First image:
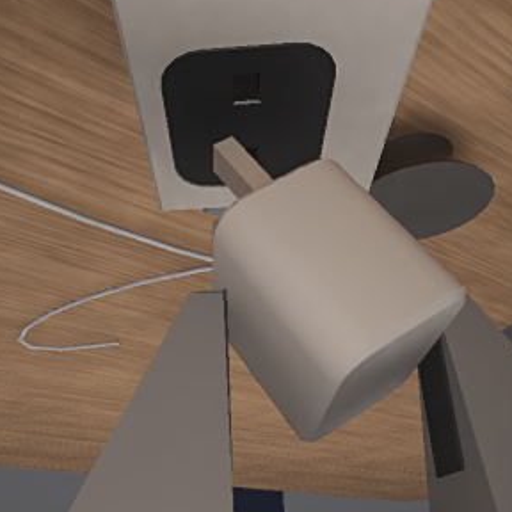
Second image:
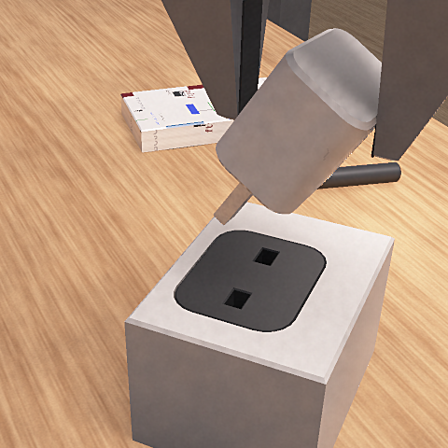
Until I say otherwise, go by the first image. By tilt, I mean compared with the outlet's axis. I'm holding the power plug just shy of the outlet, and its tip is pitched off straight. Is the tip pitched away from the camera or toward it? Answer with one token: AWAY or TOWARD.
AWAY

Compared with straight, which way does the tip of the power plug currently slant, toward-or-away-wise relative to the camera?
Away from the camera

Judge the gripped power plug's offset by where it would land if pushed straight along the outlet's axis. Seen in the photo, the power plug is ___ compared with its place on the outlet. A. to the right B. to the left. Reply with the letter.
B

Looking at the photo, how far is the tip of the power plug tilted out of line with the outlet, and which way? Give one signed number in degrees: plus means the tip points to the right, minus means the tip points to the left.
-32°

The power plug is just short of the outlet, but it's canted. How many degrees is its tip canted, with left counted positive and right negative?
+32°

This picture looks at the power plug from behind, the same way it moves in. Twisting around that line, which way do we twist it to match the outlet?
Counterclockwise.

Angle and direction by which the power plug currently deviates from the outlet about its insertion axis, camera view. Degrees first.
5° clockwise

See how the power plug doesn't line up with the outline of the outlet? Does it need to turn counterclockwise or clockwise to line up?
counterclockwise

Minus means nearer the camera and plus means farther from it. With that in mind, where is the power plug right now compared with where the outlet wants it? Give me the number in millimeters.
-5 mm
